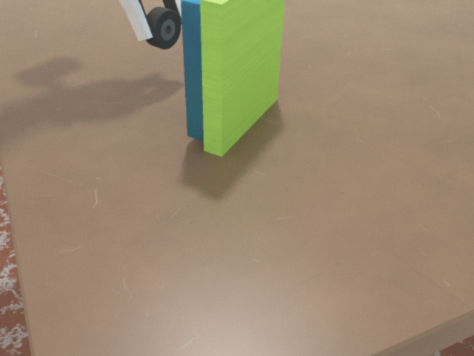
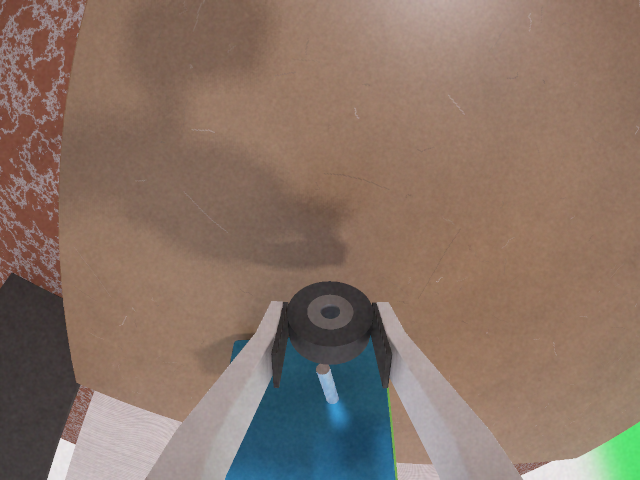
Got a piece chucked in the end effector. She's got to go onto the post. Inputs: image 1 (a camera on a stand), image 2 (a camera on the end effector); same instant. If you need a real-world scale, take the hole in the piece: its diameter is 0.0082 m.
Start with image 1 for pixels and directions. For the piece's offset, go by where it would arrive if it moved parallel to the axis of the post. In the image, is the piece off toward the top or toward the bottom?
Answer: Top

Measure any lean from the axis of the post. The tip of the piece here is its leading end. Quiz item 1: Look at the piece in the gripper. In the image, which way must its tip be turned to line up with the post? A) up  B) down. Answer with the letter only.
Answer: A

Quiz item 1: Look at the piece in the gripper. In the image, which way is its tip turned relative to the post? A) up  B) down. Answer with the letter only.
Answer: B

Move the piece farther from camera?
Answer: No

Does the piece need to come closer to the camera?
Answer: Yes.

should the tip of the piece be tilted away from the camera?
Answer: yes
